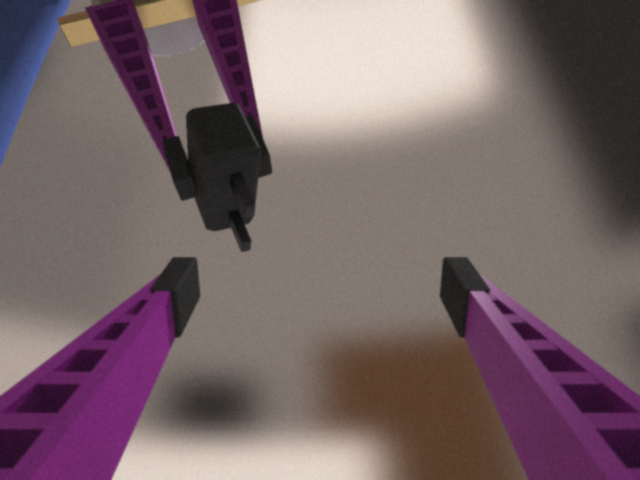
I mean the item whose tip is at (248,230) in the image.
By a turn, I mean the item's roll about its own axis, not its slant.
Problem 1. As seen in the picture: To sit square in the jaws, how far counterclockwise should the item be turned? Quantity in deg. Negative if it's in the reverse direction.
12
